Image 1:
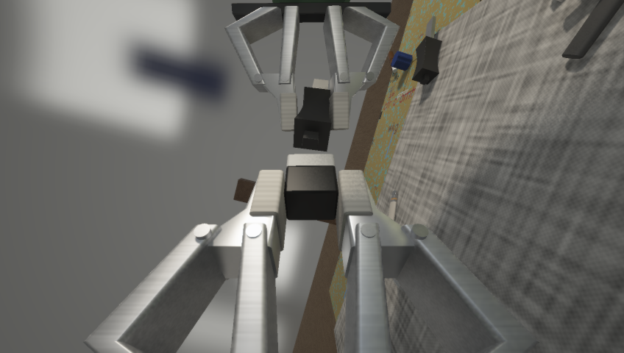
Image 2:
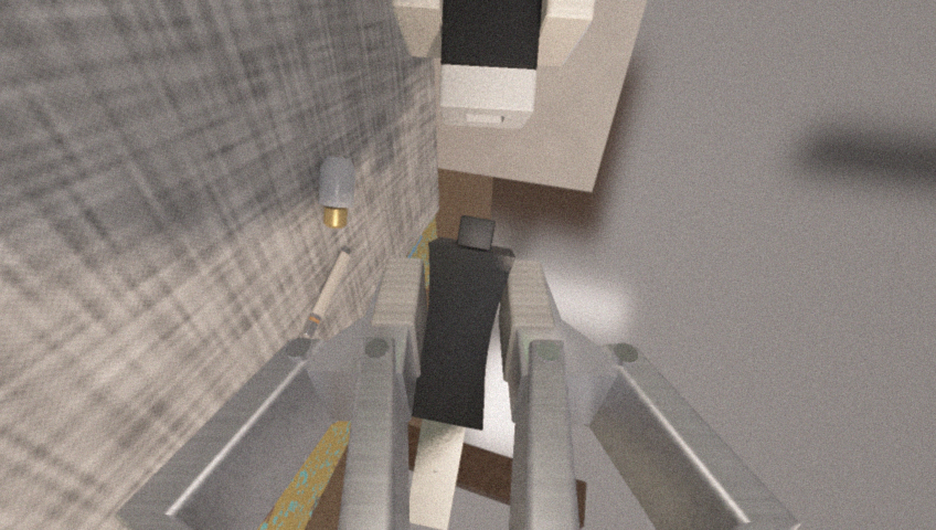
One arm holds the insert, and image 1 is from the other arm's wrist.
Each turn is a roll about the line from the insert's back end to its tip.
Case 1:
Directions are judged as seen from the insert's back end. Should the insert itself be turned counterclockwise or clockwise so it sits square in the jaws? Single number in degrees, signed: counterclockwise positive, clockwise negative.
-5
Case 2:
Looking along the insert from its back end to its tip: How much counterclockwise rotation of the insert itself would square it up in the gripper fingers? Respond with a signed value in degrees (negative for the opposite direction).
-5
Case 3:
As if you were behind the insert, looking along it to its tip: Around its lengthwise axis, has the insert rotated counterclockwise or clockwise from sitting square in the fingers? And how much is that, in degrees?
5° counterclockwise
